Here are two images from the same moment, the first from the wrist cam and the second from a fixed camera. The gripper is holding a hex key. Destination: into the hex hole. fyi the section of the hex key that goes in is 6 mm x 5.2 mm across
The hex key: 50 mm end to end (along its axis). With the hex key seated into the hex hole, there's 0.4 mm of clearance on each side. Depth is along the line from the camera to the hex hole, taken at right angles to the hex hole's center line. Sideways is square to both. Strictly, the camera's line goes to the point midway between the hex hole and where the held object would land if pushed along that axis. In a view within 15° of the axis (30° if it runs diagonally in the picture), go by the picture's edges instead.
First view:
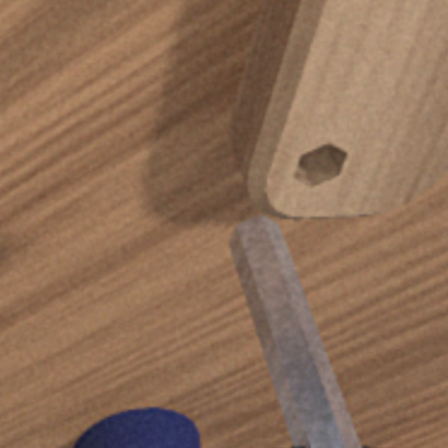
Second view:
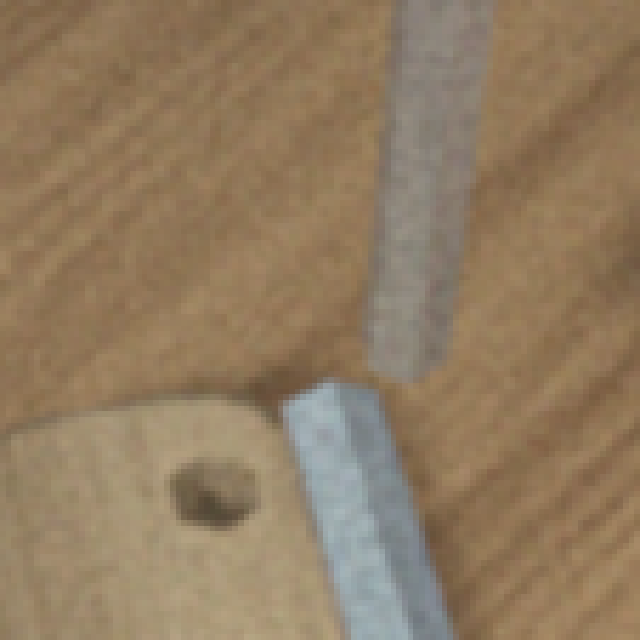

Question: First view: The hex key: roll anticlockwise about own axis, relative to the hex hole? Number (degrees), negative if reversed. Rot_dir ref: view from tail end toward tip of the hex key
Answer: -4
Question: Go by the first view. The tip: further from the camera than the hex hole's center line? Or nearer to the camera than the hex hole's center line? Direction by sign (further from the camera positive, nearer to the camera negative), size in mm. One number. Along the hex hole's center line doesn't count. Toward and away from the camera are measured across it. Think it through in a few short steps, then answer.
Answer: The first view: tip at [252, 232], hex hole at [320, 165]
The second view: tip at [404, 351], hex hole at [214, 492]
Let g be the gap along the axis, d the offset away from the first view's camera, and s the offset to the right in the first view
s ≈ -9.7 mm
In the first view it looks 3.6 mm out along the axis: 0.67 g + 0.74 d + 0.03 s = 3.6
In the second view it looks 12.0 mm across the axis (right is positive): -0.71 d - 0.7 s = 12.0
Solving: g = 13.9 mm, d = -7.3 mm
Answer: -7.3
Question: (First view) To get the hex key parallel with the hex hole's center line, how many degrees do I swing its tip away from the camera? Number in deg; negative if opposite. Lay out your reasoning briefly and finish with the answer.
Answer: If it were straight, the hex key would be seen about 44° from end-on
It's seen about 44° from end-on
Its tail end leans 44 - 44 = 0°
Answer: 0
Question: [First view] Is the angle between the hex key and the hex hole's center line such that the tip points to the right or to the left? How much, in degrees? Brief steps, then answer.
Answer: Tip at [252, 232]
30 mm back along its center line: [317, 420]
If it were straight, that would be at [317, 420]
The difference has a component of 0.0 px to the left
At about 10.52 px/mm, that's 0.0 / 10.52 = 0.0 mm
Its tail end leans asin(0.0 / 30) = 0° that way
Answer: 0°
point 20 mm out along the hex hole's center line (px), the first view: [364, 270]
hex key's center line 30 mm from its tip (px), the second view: [441, 24]
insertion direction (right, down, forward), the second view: [0.00, 0.56, 0.83]
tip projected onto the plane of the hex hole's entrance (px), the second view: [390, 479]
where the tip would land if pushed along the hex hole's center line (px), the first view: [228, 161]
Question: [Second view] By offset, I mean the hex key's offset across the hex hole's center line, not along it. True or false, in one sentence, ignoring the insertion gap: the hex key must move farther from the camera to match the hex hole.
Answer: False, it must not move farther from the camera.
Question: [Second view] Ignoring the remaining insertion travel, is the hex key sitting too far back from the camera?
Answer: Yes.
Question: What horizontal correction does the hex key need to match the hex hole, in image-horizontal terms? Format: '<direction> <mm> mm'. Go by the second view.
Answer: left 11.9 mm
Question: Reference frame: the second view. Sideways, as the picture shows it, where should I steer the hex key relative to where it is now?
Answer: Further left
